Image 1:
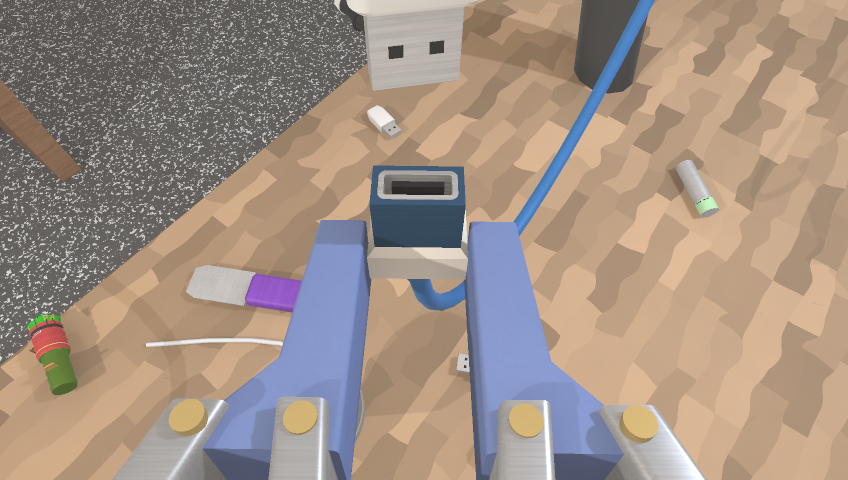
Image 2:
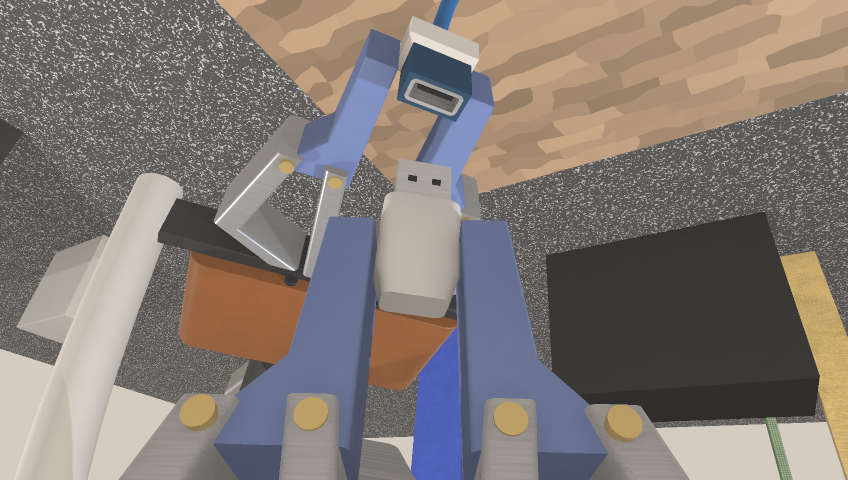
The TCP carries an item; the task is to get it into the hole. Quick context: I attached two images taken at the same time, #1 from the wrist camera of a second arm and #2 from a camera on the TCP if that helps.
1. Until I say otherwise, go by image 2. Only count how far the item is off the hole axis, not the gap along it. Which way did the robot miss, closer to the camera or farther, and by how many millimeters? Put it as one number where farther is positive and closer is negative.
+1 mm
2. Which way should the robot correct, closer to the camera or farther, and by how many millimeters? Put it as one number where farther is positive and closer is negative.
-1 mm
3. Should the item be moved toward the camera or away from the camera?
toward the camera
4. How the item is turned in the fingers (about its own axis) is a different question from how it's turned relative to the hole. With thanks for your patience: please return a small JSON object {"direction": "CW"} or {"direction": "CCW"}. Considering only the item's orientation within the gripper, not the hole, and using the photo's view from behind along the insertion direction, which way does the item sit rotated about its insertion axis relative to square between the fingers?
{"direction": "CW"}
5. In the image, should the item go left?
No
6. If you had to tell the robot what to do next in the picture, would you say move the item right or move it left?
I'd say move it right.
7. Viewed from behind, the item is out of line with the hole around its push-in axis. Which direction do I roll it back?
Clockwise
